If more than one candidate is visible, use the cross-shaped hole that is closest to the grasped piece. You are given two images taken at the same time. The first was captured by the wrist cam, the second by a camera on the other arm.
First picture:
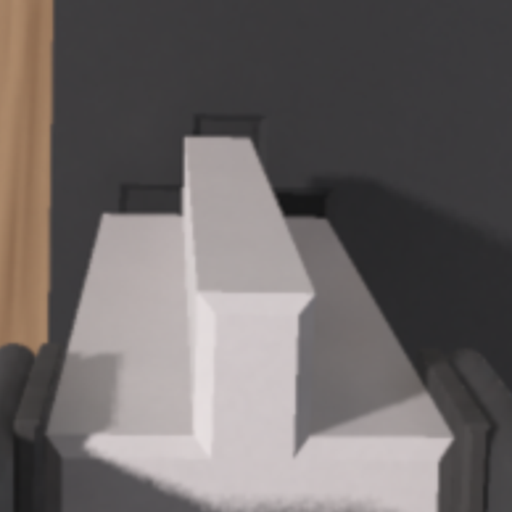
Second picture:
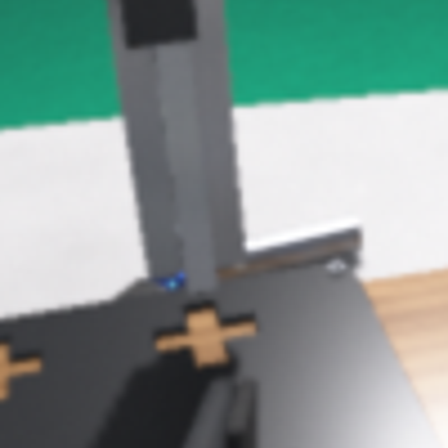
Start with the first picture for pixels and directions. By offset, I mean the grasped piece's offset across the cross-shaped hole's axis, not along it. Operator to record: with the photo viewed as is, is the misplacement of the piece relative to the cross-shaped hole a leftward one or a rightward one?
Leftward
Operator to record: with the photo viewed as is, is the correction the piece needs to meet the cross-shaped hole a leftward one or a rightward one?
Rightward
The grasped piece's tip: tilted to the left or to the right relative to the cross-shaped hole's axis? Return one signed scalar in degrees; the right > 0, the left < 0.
0
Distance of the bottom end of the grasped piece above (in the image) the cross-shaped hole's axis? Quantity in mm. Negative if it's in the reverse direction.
+0.5
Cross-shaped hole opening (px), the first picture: (227, 222)
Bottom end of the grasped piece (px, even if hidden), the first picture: (214, 245)
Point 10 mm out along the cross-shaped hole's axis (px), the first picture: (230, 235)
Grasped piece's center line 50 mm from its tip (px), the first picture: (229, 349)
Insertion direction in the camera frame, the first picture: [-0.07, -0.11, 0.99]
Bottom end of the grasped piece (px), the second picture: (197, 267)
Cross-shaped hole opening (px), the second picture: (205, 330)
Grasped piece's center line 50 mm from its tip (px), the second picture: (175, 98)
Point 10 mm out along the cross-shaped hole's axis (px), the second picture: (200, 301)
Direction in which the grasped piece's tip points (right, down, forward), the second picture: [0.02, 0.86, 0.51]
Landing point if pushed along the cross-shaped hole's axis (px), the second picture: (205, 325)
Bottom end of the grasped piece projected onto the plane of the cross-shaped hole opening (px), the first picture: (210, 218)
